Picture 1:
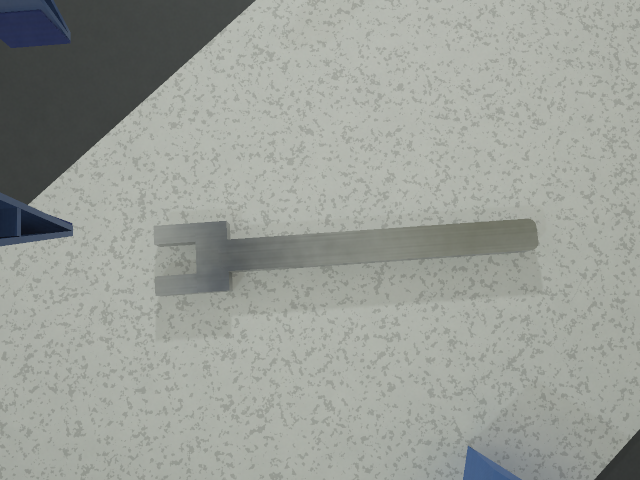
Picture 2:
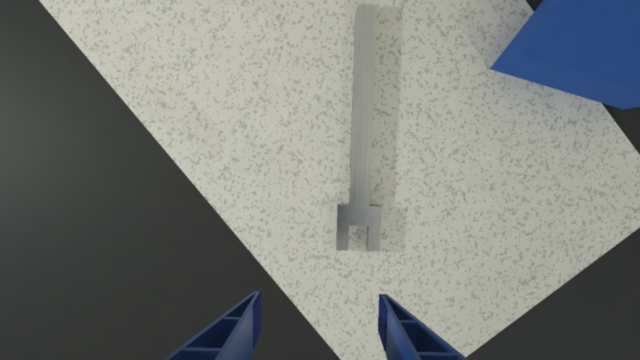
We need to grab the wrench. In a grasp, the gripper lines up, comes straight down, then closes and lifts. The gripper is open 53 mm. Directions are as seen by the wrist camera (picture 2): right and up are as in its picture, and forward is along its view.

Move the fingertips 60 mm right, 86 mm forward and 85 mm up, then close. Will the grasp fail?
Yes

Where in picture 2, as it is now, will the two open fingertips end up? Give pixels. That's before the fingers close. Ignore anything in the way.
(366, 144) and (441, 145)
